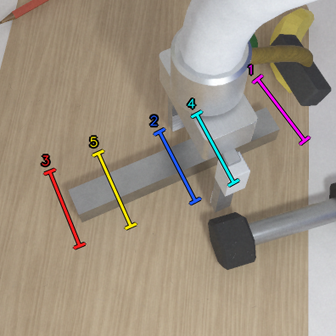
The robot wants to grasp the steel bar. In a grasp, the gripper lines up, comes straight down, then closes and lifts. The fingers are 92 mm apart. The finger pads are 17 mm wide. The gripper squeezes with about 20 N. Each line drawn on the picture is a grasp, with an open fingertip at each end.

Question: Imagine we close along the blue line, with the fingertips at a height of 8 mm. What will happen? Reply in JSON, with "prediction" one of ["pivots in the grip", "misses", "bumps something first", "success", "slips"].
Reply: {"prediction": "success"}
